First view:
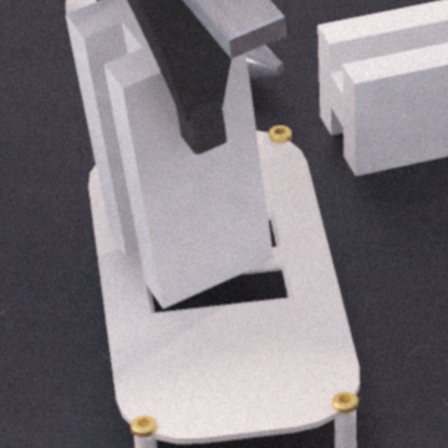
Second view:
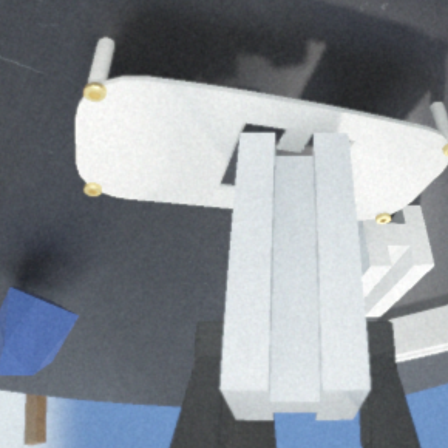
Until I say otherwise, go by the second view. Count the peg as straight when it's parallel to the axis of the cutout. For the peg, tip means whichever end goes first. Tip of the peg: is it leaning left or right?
Right.
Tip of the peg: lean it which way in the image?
Left
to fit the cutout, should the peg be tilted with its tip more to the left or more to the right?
left
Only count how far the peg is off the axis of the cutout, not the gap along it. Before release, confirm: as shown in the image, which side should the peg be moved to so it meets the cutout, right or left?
Left
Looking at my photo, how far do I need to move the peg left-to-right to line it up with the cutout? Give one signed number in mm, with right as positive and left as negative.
-3.7 mm
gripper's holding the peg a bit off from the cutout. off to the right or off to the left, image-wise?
to the right
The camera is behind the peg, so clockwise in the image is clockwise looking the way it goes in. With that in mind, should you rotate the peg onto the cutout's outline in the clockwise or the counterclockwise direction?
Rotate it in the clockwise direction.
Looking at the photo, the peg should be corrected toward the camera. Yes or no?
No
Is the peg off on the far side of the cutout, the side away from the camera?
No
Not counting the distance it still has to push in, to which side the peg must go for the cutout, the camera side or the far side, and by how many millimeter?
To the far side, 4.4 mm.
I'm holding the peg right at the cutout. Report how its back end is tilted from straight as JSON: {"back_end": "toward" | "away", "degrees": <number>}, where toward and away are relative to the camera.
{"back_end": "toward", "degrees": 7}
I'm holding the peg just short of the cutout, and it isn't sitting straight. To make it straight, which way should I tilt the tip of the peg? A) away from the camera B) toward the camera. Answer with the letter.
B
